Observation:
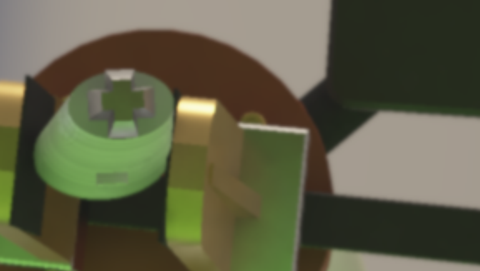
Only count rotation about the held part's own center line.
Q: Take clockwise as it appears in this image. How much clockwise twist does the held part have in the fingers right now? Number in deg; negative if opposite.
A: -9
